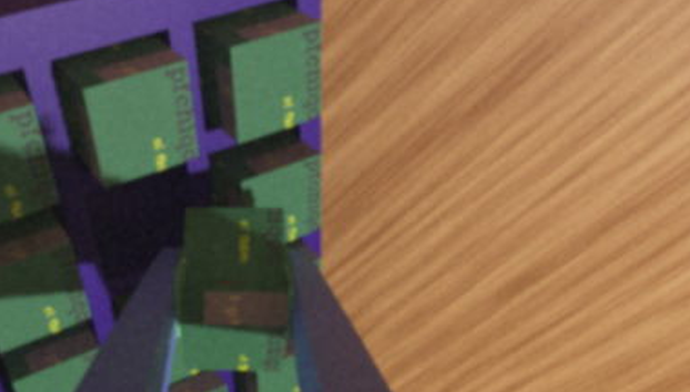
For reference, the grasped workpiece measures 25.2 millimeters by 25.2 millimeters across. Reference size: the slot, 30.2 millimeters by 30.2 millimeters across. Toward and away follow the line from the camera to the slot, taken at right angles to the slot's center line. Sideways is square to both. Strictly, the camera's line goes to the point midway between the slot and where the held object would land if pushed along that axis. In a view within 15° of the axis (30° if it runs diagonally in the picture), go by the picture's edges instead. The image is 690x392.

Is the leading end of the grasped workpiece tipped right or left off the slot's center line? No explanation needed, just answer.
right

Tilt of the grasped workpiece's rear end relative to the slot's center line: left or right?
left

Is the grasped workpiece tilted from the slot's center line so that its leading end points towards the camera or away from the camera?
towards

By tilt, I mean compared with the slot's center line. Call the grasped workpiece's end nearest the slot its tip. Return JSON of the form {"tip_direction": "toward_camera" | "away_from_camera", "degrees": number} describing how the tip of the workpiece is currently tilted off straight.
{"tip_direction": "toward_camera", "degrees": 5}

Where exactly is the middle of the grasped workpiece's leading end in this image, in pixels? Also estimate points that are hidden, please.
[234, 236]

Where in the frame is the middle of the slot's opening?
[145, 223]

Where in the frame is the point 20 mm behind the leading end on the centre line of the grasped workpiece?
[233, 299]

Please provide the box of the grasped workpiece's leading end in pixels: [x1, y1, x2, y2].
[185, 207, 283, 262]

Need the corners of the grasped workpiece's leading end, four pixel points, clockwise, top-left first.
[185, 207], [283, 208], [278, 262], [190, 261]

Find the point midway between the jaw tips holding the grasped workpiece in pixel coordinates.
[234, 270]

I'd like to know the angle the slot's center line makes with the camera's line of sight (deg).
37

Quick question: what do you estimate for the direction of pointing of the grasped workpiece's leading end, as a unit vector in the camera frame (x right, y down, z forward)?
[0.02, -0.85, 0.53]

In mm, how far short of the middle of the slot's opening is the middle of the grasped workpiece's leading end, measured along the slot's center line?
19 mm

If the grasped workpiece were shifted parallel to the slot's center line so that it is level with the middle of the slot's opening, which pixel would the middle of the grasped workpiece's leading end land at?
[204, 205]

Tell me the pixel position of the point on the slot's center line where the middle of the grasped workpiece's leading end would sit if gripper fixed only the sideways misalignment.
[171, 257]
